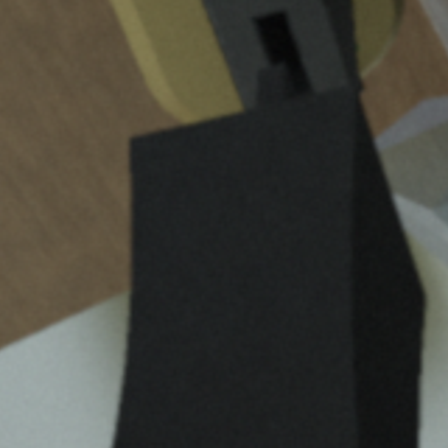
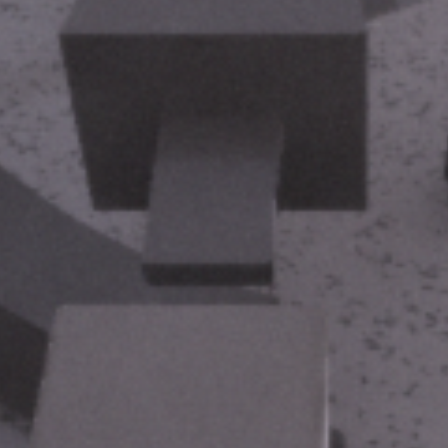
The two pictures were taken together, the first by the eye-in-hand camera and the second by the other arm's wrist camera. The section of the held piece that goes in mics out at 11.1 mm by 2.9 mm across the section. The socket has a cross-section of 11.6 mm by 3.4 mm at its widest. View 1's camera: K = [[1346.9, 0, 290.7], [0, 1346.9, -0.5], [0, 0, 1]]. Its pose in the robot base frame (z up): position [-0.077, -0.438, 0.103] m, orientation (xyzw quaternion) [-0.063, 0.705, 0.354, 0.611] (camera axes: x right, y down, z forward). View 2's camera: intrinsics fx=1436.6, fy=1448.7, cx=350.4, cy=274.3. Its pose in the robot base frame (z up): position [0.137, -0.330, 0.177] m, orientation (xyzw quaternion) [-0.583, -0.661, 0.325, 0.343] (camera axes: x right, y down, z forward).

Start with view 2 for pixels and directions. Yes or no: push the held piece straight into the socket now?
Yes. It's lined up and straight, so slide it straight in.
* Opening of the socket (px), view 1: (285, 56)
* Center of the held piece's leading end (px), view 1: (286, 104)
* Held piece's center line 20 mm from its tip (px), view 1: (283, 229)
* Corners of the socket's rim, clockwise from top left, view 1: (255, 19), (284, 12), (313, 92), (285, 99)
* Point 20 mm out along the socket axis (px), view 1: (284, 169)
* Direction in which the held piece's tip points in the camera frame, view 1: [0.01, -0.53, 0.85]
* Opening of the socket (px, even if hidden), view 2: (197, 355)
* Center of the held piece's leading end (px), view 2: (207, 275)
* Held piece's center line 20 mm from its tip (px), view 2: (222, 118)
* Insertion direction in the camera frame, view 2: [-0.01, 0.73, -0.68]
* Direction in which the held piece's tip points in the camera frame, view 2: [-0.01, 0.74, -0.68]
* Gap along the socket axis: 9.0 mm
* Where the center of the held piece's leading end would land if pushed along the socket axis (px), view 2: (198, 356)
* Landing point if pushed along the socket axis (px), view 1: (286, 57)
